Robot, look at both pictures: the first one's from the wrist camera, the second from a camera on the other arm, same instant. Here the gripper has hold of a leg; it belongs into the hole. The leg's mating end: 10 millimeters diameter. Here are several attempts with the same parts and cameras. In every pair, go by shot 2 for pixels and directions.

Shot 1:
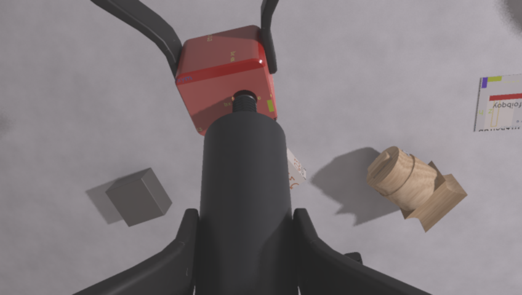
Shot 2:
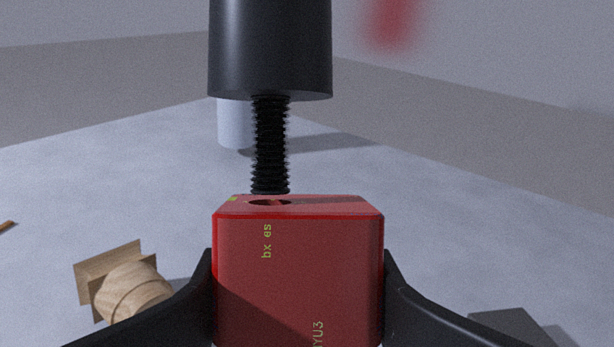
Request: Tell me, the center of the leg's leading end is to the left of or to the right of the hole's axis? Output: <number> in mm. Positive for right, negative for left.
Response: 0.0

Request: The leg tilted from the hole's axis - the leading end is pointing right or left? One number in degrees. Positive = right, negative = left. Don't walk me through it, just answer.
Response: 0.0

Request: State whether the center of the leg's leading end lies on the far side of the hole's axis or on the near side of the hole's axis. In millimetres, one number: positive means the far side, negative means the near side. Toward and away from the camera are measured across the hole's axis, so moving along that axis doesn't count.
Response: 0.0

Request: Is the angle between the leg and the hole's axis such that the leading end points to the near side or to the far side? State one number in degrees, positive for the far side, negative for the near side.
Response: 0.0

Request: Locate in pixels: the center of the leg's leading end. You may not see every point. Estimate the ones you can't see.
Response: (270, 192)

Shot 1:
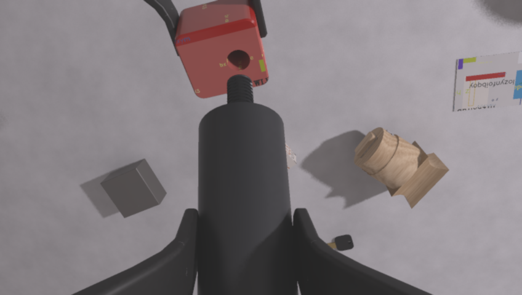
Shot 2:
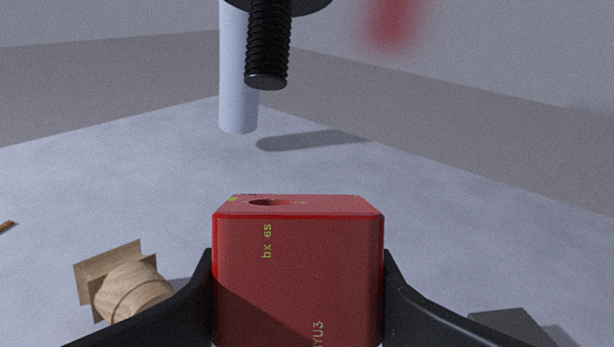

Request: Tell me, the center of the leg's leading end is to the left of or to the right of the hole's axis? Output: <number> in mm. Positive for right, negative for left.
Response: -1.3

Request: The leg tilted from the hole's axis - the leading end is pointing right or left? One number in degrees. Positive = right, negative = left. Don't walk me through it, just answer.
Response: -4.0

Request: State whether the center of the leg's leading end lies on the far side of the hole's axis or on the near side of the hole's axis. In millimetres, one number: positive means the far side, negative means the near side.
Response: -5.8

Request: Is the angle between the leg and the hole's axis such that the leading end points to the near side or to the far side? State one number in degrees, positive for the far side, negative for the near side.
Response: -10.8

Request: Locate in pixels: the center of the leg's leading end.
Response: (265, 84)

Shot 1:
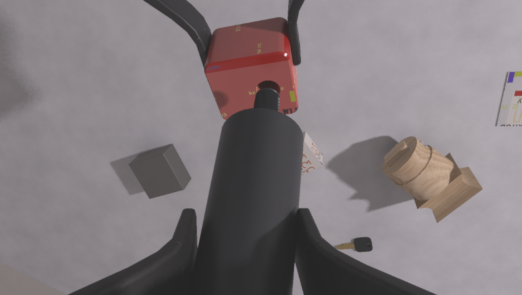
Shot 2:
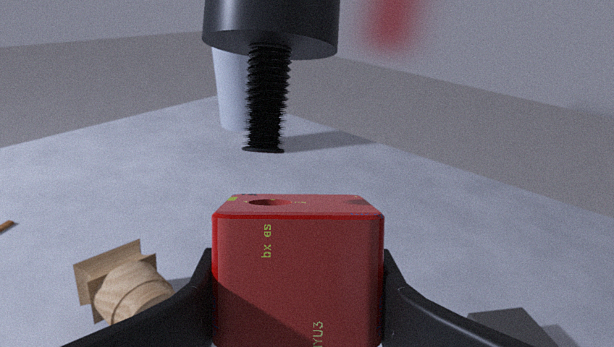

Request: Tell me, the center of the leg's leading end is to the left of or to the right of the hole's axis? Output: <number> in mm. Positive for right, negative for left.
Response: -1.7

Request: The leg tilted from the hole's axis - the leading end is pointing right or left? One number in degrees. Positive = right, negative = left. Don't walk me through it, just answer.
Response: -3.8

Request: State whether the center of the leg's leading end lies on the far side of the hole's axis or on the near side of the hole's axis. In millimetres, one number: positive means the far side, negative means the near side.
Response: -6.3

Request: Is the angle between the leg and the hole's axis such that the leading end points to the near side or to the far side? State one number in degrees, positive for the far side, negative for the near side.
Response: 0.8

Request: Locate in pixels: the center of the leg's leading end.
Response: (263, 151)

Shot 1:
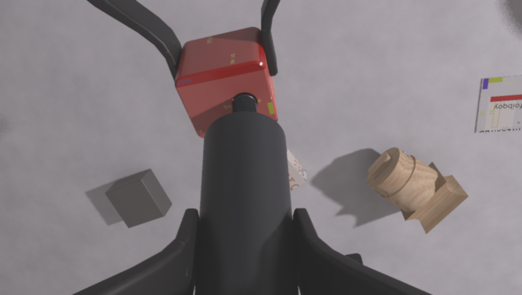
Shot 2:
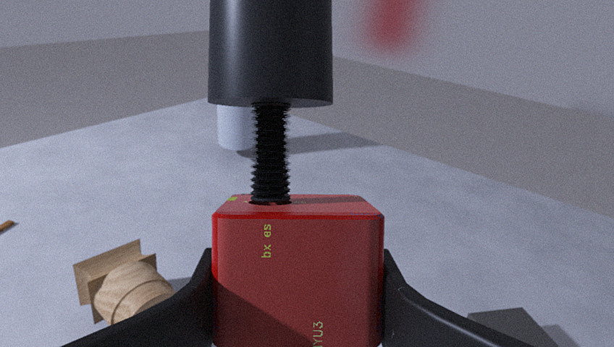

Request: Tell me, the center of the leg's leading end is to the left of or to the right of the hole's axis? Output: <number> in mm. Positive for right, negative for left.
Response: 0.1

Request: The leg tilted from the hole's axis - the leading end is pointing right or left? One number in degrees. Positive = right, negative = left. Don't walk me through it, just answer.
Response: 0.0

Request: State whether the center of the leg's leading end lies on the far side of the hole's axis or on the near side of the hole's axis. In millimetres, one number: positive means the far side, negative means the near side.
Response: 0.0

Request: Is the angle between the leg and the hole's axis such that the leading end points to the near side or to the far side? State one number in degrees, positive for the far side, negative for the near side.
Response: 0.0

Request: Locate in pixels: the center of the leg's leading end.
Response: (270, 199)
